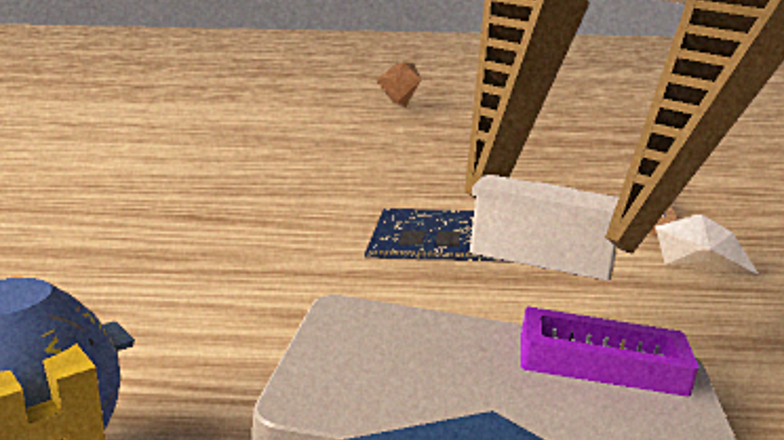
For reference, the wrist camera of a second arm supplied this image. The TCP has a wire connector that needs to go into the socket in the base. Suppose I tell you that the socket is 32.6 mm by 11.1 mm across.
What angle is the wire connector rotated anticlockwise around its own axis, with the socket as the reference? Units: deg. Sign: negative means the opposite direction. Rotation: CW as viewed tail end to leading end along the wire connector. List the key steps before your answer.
Across its leading end, its midline runs from [474, 245] to [612, 272]
Matched to the socket, that would run from [472, 250] to [612, 267]
So it's rolled about 11° clockwise
Answer: -11
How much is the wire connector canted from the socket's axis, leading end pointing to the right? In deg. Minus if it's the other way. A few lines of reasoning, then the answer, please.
Leading end at [542, 259]
10 mm back along its center line: [548, 218]
If it were straight, that would be at [549, 218]
The difference has a component of 1.7 px to the left
At about 4.44 px/mm, that's 1.7 / 4.44 = 0.4 mm
Its tail end leans asin(0.4 / 10) = 2° that way, so its leading end points to the right
Answer: +2
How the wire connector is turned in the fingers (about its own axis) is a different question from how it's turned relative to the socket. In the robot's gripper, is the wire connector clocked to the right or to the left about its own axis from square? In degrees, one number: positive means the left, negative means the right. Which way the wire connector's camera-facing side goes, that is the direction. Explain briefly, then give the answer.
Across its leading end, its midline runs from [474, 245] to [612, 272]
Square in the fingers, that would run from [484, 238] to [605, 281]
So it's rolled about 21° to the right
Answer: -21
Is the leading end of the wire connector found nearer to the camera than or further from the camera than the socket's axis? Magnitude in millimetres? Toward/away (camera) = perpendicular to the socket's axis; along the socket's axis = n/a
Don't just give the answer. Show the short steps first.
Leading end at [542, 259], socket at [608, 336]
Gap along the axis ≈ 18.2 mm
Pushed straight in, it lands at [528, 329]
Its miss has a component of 11.3 px nearer to the camera
Scale that way ≈ 1.87 px/mm
Offset = 11.3 / 1.87 = 6.0 mm
Answer: 6.0 mm nearer
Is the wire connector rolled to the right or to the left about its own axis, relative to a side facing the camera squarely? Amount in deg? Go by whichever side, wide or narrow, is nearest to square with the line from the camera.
6° left
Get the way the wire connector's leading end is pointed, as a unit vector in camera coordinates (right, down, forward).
[-0.10, 0.95, 0.31]
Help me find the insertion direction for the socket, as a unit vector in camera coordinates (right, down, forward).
[-0.14, 0.94, 0.30]
